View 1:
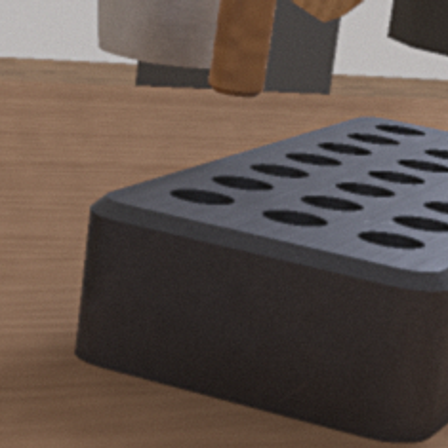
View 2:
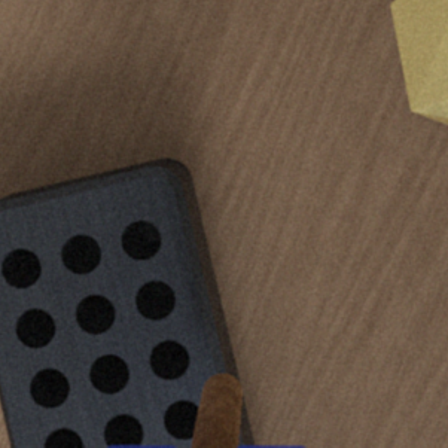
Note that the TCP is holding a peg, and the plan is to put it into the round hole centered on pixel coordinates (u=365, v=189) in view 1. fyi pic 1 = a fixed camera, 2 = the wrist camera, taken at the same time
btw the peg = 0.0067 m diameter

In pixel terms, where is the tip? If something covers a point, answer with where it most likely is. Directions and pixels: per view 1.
(234, 93)
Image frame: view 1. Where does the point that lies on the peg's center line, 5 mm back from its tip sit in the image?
(240, 52)
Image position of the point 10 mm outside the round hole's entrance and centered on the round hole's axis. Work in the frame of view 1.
(378, 105)
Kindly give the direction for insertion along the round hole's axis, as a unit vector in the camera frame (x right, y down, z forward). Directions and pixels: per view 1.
[-0.14, 0.93, 0.34]
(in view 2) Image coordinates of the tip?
(222, 391)
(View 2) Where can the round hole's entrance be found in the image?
(109, 374)
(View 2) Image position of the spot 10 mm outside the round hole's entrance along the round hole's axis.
(96, 397)
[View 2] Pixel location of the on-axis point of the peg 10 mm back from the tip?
(218, 418)
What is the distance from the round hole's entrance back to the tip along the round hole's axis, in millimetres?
7.1
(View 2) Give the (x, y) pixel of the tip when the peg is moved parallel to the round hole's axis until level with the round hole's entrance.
(225, 374)
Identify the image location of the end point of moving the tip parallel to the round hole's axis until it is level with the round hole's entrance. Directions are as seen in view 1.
(227, 150)
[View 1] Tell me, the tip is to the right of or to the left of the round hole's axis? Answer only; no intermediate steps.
Left
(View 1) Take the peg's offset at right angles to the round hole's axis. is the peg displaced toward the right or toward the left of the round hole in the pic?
toward the left
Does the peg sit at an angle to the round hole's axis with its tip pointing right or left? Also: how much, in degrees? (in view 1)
1° left
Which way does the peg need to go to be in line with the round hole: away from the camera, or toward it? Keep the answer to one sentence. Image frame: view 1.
It needs to go toward the camera.
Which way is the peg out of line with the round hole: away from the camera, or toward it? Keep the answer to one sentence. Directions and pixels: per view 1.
It is out of line away from the camera.
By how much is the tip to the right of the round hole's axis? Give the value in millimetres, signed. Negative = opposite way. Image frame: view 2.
19.5
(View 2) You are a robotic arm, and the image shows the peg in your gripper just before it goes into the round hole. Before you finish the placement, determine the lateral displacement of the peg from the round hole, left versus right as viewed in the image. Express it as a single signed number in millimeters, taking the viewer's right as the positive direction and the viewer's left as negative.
+19.5 mm
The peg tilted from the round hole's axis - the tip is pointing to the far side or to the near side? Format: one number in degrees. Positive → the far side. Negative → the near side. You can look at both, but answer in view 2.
-1
